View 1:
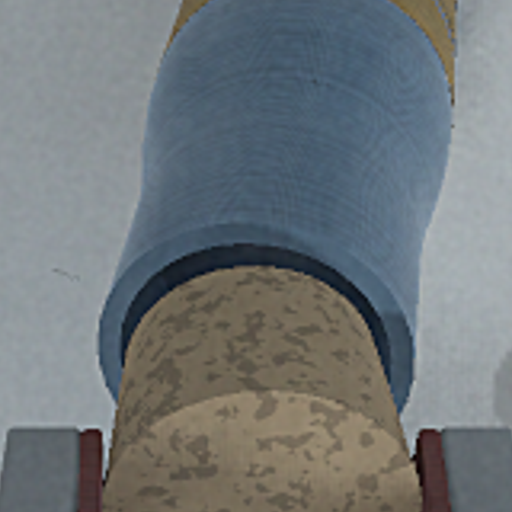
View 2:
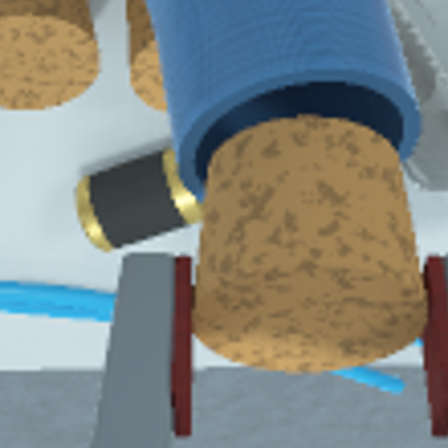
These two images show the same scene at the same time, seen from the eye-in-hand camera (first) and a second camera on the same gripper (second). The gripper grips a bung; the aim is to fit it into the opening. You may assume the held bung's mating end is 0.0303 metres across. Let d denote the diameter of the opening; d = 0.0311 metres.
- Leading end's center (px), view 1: [250, 372]
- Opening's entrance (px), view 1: [253, 360]
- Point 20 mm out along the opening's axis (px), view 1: [232, 473]
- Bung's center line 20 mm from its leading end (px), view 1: [258, 491]
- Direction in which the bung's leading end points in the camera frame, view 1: [0.00, -0.66, 0.75]
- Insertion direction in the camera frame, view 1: [0.16, -0.64, 0.75]
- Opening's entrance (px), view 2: [299, 150]
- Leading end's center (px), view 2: [304, 175]
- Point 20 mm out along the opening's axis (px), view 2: [326, 267]
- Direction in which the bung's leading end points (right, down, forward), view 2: [0.00, -0.88, 0.48]
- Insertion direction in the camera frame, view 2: [-0.16, -0.87, 0.47]
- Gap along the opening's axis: 3.8 mm
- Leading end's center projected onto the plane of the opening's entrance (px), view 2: [299, 154]
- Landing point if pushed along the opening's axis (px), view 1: [253, 352]
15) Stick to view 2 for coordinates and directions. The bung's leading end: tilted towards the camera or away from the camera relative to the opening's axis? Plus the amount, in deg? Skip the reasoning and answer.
Away, 2°
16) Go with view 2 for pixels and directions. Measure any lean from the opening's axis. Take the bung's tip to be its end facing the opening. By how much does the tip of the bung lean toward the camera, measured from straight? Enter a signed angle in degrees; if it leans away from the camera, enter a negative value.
-2°
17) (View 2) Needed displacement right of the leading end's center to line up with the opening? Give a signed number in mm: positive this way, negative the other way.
0.2
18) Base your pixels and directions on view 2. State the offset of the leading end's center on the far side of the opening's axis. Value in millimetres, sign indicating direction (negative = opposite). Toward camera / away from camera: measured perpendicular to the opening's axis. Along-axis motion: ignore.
1.1
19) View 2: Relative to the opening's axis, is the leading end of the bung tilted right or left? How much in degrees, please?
Right, 9°
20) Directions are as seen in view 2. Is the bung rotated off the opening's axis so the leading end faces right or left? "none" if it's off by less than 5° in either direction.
Right
